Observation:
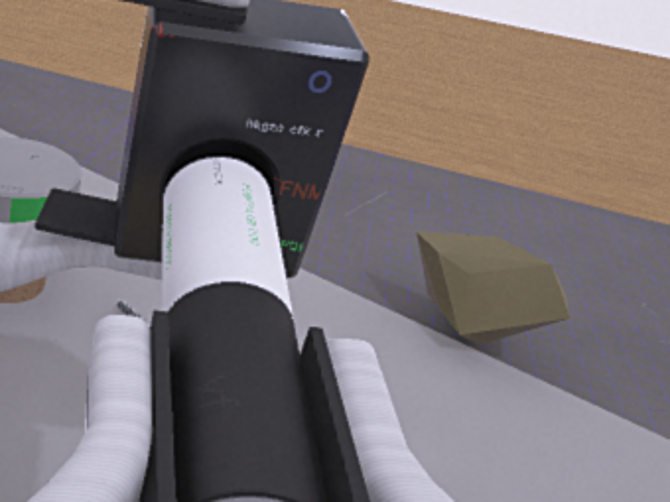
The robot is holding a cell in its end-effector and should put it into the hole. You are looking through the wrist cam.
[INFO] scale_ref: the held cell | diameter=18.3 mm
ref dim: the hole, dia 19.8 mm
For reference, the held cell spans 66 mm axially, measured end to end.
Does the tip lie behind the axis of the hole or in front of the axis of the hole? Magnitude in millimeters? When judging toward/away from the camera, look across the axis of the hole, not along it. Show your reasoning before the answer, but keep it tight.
Tip at x=216, y=202, hole at x=219, y=191
Gap along the axis ≈ 6.3 mm
Pushed straight in, it lands at x=214, y=182
Its miss has a component of 9.5 px toward the viewer
Scale that way ≈ 4.7 px/mm
Offset = 9.5 / 4.7 = 2.0 mm
Answer: in front, 2.0 mm
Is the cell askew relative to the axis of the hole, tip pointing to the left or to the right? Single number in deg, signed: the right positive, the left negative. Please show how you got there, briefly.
Tip at x=216, y=202
50 mm back along its center line: x=236, y=433
If it were straight, that would be at x=246, y=432
The difference has a component of 9.8 px to the left
At about 8.32 px/mm, that's 9.8 / 8.32 = 1.2 mm
Its rear end leans asin(1.2 / 50) = 1° that way, so its tip points to the right
Answer: 1
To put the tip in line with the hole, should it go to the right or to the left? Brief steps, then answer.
Tip at x=216, y=202, hole at x=219, y=191
Gap along the axis ≈ 6.3 mm
Pushed straight in, it lands at x=214, y=182
Its miss has a component of 4.5 px to the left
Scale that way ≈ 5.64 px/mm
Offset = 4.5 / 5.64 = 0.8 mm
Answer: right
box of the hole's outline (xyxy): [164, 143, 275, 235]
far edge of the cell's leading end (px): x=222, y=244
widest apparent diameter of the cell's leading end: 107 px
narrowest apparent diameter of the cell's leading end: 87 px
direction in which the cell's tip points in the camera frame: [0.04, -0.59, 0.81]
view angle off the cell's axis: 34 deg
